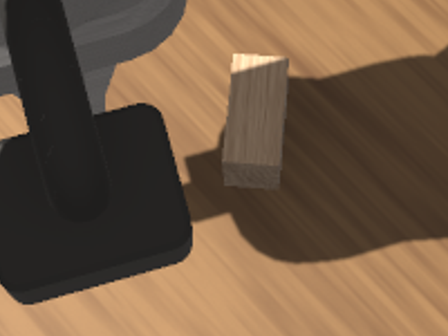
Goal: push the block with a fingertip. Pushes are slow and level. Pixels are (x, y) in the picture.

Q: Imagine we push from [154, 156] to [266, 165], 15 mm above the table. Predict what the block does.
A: It slides, and turns counterclockwise by about 50° (seen from above).
